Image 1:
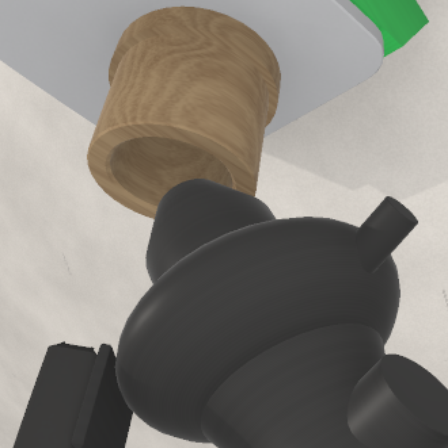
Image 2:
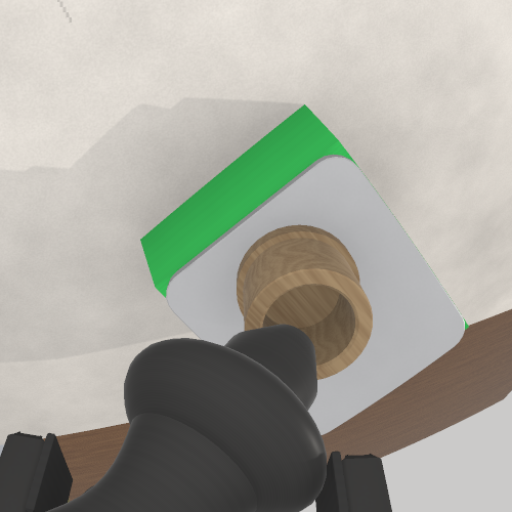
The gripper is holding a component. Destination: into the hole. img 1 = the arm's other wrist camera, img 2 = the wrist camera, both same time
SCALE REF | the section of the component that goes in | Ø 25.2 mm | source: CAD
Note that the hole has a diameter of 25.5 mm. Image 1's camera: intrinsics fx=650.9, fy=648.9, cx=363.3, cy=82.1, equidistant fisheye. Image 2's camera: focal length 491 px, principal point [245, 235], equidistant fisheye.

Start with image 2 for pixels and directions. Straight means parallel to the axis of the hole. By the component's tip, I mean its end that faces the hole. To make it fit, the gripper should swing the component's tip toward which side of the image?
Left

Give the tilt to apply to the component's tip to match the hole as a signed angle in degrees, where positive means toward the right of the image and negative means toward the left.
-33°

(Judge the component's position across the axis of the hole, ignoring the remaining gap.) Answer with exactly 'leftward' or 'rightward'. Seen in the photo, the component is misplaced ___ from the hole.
leftward

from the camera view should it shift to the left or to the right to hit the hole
to the right

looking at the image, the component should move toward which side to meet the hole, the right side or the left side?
the right side
